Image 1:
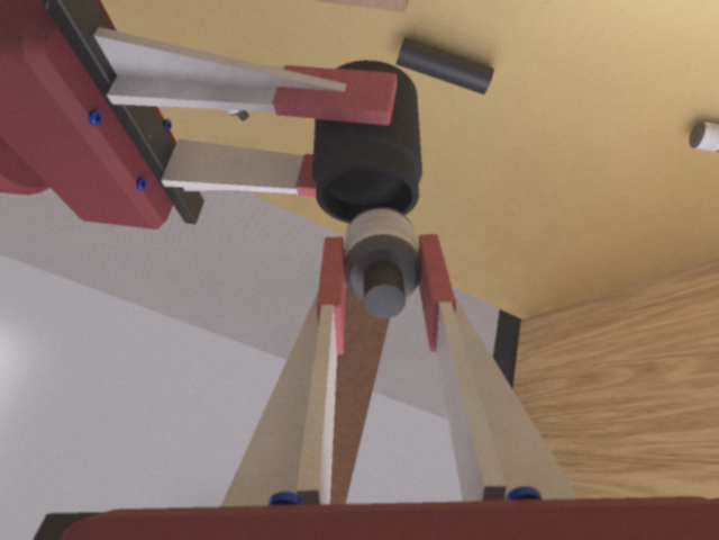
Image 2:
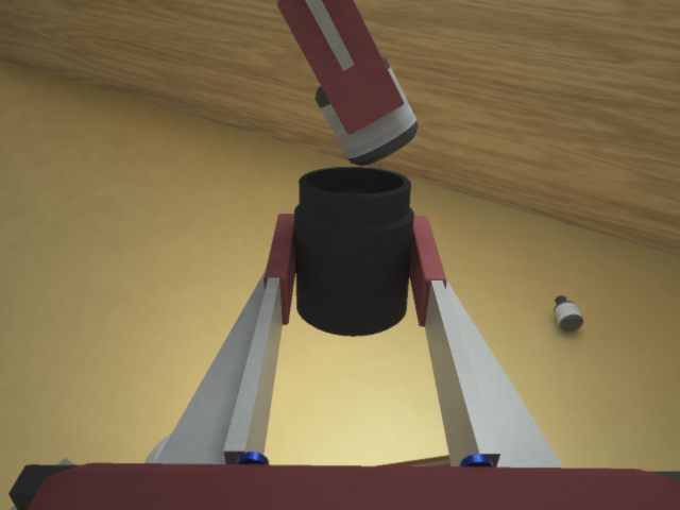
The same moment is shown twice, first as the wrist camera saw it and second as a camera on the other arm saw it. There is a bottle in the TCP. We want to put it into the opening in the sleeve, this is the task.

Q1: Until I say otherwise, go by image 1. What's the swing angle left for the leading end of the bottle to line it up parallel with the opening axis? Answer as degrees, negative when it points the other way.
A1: -1
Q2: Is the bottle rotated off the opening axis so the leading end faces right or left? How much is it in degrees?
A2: Left, 1 degree
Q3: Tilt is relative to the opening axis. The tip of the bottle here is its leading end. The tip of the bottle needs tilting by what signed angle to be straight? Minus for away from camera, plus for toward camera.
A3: +30°
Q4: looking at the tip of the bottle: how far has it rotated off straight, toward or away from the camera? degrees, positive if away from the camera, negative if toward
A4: +30°
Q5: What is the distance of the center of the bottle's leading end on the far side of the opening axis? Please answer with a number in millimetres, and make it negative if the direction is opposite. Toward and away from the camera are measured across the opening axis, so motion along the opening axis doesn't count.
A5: 9.1
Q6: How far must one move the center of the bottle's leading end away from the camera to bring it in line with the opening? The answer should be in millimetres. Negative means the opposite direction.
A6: -9.1
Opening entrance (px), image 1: (367, 198)
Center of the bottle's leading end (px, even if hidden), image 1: (380, 235)
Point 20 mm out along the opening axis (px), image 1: (367, 254)
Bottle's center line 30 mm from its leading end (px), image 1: (383, 288)
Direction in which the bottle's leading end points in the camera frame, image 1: [-0.01, -0.52, 0.85]
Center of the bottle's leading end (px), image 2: (386, 149)
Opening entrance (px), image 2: (354, 179)
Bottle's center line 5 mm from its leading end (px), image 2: (378, 134)
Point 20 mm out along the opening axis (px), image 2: (356, 108)
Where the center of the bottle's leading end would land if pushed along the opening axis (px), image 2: (385, 177)
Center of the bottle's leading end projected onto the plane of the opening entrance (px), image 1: (379, 214)
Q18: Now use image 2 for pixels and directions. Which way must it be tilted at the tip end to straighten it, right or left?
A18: left
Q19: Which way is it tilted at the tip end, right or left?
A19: right
